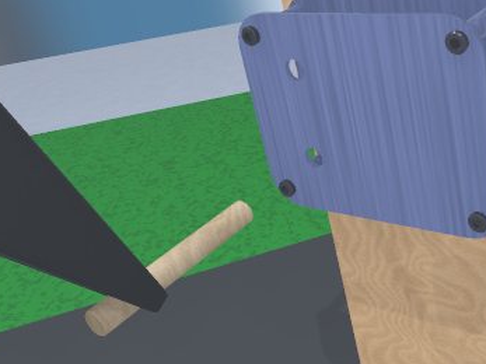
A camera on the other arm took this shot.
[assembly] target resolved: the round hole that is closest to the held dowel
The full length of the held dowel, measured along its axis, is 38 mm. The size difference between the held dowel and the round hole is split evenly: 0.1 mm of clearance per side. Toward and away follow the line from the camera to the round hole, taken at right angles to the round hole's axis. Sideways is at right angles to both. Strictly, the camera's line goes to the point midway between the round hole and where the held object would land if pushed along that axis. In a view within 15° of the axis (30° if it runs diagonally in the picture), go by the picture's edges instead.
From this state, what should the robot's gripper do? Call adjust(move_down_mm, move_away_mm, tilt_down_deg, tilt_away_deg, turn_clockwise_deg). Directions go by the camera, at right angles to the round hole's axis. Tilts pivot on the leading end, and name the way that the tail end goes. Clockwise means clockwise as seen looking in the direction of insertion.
adjust(-0.1, -0.1, 0, 0, 0)
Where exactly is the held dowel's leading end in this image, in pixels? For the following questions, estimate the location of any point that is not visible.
[244, 210]
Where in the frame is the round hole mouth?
[313, 157]
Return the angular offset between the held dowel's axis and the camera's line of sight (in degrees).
56
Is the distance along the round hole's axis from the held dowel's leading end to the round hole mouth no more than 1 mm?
no
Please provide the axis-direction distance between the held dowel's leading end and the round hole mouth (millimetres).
25.8
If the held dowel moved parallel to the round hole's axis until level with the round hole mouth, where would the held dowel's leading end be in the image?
[313, 158]
